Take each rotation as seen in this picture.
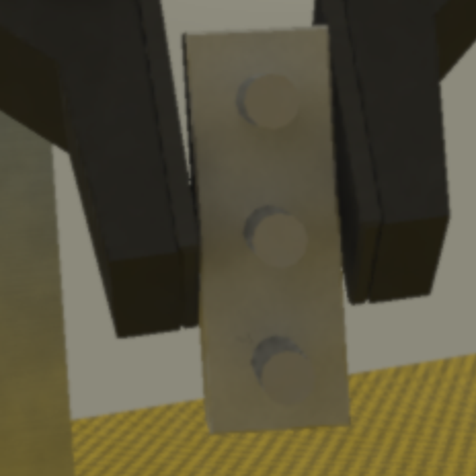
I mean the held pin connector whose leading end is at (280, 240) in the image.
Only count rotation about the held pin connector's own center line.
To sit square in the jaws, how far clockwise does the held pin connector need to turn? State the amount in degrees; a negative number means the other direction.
-4

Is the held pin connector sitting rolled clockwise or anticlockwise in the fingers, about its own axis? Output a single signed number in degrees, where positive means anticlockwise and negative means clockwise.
-4
